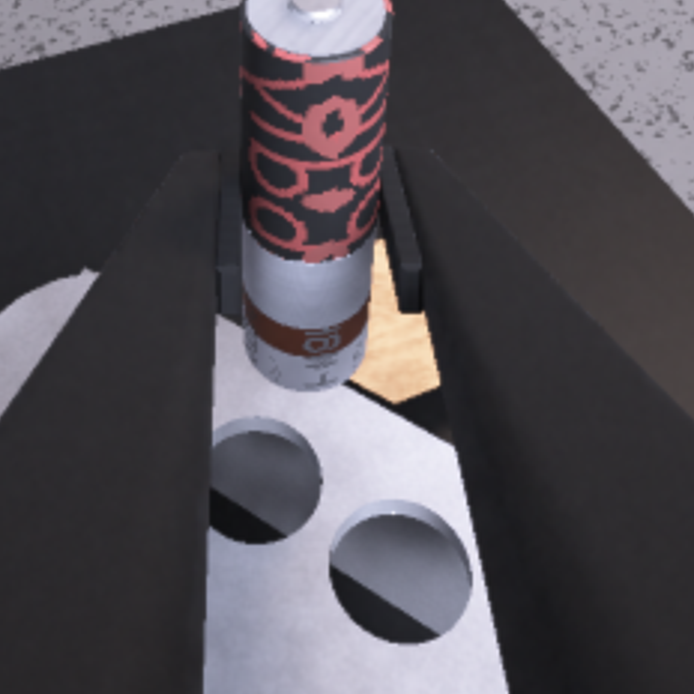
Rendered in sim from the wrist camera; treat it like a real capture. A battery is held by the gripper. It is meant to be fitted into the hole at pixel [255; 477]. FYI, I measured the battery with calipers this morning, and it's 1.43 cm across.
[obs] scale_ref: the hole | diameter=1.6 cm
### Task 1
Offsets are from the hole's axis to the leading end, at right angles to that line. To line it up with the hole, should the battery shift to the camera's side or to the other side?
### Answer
the camera's side
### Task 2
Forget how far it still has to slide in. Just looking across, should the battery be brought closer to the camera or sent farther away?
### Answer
closer
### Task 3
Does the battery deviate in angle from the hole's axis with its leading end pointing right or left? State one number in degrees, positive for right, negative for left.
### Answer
-1
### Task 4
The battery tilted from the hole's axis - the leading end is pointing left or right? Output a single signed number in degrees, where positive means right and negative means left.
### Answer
-1
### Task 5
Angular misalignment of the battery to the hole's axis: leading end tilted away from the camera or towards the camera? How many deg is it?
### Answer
0°
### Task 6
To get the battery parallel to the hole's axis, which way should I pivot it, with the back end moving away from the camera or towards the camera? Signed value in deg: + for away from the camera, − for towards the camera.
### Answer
0
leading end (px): [304, 338]
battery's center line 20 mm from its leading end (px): [308, 223]
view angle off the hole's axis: 30°
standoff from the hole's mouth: 17.8 mm
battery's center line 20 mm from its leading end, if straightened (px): [305, 223]
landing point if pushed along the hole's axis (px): [304, 426]
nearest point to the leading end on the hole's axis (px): [252, 390]
